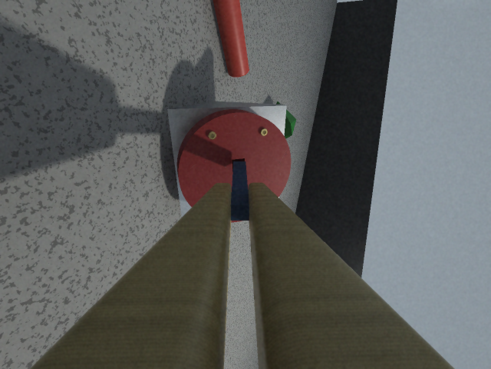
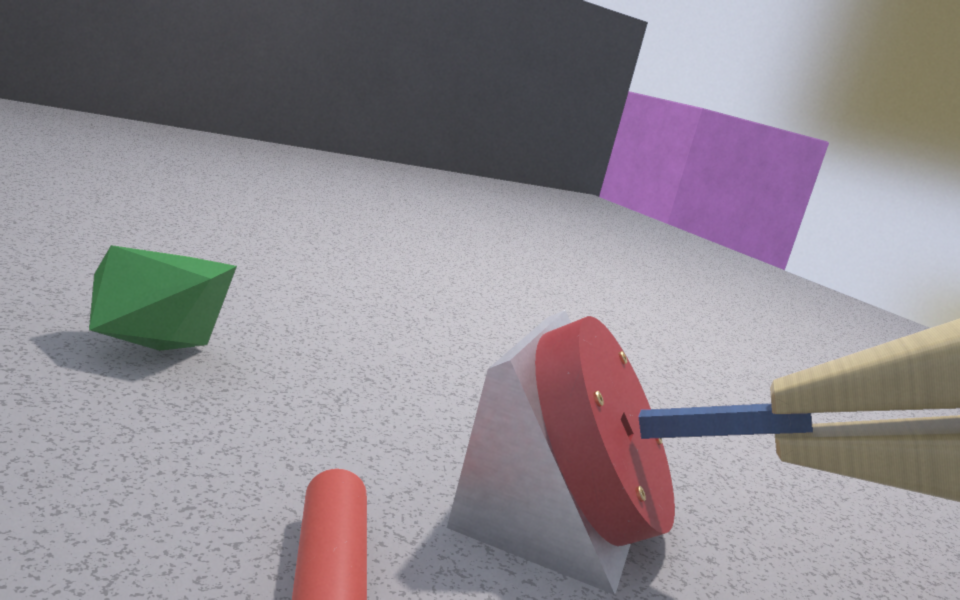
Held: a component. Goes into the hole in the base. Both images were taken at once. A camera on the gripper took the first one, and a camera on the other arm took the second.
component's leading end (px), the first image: [239, 167]
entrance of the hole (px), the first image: [238, 165]
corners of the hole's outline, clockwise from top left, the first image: [232, 159], [244, 158], [244, 170], [232, 171]
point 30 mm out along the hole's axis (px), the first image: [254, 183]
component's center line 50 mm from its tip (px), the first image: [239, 209]
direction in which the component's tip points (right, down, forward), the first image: [-0.03, -0.43, 0.90]
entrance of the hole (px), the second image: [627, 426]
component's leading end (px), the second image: [641, 424]
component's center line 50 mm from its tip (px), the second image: [801, 417]
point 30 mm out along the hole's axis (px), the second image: [713, 397]
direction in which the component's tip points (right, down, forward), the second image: [-0.94, 0.09, 0.32]
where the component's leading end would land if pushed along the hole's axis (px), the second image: [627, 428]
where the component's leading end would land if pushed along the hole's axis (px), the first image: [237, 164]
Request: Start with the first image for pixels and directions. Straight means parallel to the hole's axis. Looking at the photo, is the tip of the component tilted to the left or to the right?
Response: To the right.
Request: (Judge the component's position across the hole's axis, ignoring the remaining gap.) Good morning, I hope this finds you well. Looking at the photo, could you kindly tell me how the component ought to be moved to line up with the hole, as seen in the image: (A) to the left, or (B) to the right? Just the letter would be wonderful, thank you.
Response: B
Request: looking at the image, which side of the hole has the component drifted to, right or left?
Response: left
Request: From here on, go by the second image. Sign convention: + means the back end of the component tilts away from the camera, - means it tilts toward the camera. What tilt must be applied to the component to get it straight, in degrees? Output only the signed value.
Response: -4.5
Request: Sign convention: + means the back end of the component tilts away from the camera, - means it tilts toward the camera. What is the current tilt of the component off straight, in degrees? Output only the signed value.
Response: +4.5
